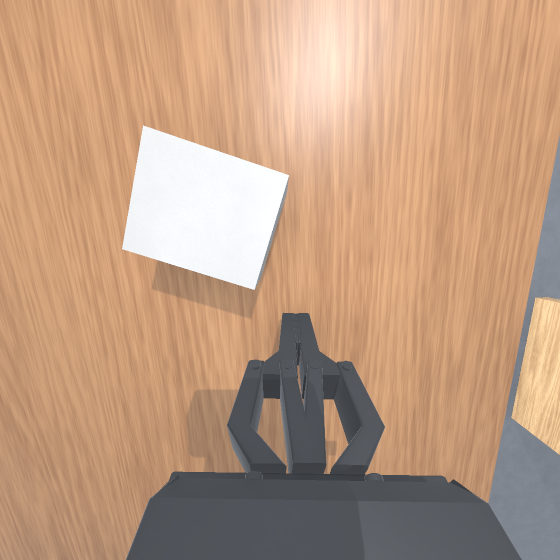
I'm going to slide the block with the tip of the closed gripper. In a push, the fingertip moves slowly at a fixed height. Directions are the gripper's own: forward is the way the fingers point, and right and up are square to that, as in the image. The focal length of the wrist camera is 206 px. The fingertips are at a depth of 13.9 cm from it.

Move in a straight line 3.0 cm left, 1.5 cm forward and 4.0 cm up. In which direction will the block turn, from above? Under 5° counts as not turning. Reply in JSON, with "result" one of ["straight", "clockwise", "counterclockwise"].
{"result": "straight"}
